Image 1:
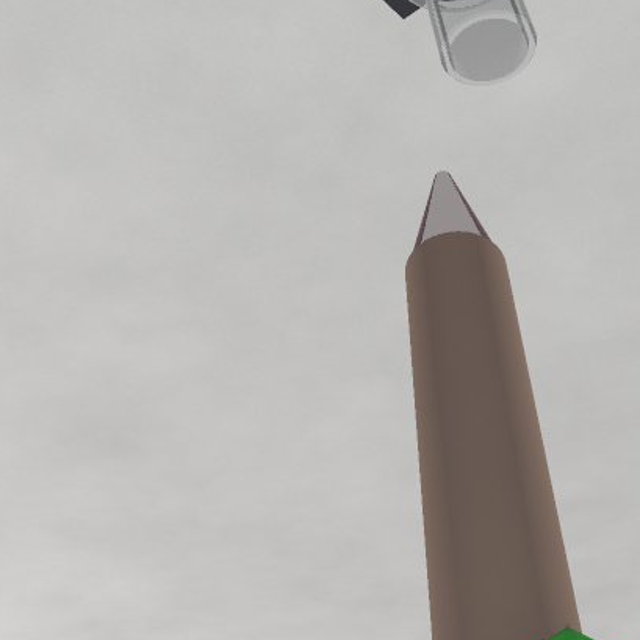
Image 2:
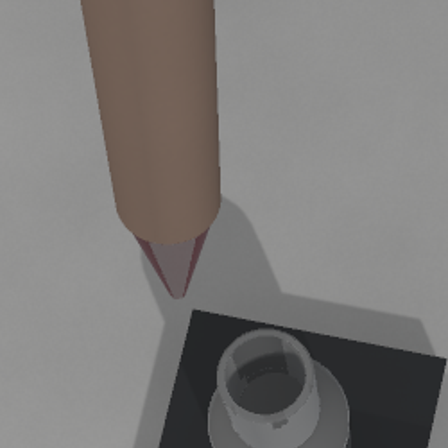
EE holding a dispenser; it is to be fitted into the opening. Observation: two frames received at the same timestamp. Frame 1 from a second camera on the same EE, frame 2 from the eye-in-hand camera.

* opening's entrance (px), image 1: (488, 50)
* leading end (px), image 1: (442, 177)
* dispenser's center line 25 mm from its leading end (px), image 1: (458, 293)
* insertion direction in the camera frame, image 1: [-0.05, -0.69, 0.72]
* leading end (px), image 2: (177, 291)
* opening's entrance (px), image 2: (265, 375)
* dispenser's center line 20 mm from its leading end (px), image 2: (168, 202)
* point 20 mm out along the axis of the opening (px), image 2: (253, 332)
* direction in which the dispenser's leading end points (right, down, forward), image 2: [0.00, 0.34, 0.94]
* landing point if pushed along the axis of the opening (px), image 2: (199, 342)
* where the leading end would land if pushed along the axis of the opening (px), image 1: (419, 78)
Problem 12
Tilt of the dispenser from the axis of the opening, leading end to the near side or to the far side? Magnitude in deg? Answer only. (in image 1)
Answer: 12° to the far side
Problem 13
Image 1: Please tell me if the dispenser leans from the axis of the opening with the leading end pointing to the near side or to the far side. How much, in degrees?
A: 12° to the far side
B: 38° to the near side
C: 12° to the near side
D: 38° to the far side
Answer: A
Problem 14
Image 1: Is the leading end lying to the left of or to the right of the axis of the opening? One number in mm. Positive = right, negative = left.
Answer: -11.3
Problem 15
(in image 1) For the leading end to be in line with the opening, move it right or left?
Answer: right
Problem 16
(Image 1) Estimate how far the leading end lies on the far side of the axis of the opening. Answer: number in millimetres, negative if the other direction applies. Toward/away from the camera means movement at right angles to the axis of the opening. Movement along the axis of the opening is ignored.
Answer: 1.6
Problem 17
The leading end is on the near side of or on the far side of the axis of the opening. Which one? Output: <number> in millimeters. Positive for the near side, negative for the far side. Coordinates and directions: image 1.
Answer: -1.6
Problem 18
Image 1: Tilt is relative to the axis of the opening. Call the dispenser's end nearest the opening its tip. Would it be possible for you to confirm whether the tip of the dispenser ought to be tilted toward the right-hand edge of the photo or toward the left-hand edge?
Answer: It ought to be tilted toward the left-hand edge.
